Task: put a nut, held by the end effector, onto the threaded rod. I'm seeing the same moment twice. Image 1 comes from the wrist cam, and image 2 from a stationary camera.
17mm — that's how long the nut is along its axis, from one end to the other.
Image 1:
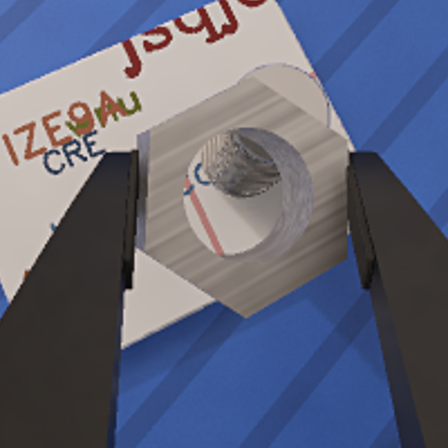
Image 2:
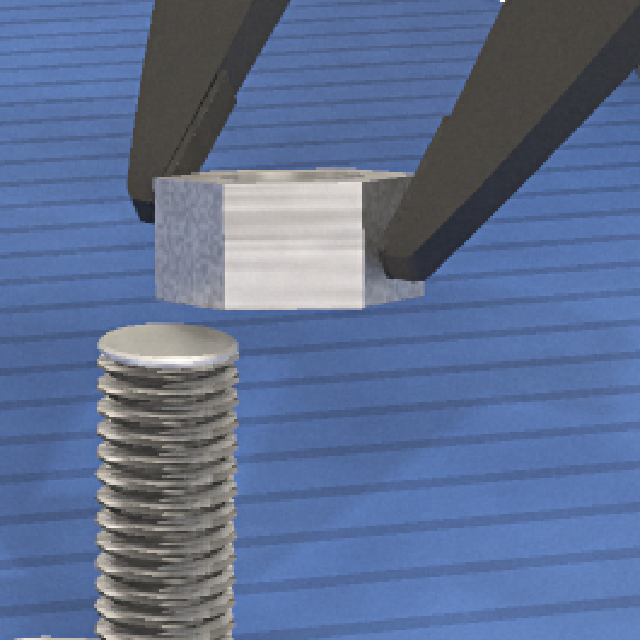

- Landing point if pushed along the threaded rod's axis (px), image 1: (222, 195)
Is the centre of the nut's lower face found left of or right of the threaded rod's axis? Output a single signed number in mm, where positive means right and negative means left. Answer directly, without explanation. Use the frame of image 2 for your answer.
16.5
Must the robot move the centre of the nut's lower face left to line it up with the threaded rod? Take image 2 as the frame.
Yes
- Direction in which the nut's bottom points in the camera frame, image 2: [0.02, 1.00, 0.08]
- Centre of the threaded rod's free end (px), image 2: (168, 340)
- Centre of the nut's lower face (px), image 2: (289, 299)
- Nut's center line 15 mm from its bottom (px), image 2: (288, 190)
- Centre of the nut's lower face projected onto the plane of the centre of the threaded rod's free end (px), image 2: (288, 326)
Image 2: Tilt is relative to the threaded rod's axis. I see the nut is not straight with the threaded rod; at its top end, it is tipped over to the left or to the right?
It is tipped to the left.
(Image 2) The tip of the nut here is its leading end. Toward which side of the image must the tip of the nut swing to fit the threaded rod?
Left
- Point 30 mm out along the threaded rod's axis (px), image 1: (315, 72)
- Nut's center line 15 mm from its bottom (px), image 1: (246, 194)
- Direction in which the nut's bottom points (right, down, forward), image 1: [-0.17, 0.17, 0.97]
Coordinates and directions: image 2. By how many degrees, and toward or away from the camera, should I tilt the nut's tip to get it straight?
9 degrees, away from the camera.
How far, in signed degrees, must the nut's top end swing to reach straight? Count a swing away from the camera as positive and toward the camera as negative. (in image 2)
-9°
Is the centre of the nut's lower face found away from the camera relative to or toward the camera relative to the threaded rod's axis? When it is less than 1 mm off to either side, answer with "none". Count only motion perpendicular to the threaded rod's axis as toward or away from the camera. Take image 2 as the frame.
Away
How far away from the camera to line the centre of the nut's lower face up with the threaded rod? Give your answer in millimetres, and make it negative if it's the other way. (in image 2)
-8.7
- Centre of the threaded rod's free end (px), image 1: (280, 112)
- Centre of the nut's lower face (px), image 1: (225, 193)
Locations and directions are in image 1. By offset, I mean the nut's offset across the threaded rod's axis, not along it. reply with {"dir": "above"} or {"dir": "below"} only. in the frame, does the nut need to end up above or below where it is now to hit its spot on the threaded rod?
{"dir": "above"}
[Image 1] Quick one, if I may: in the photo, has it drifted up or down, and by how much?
Down, 15.2 mm
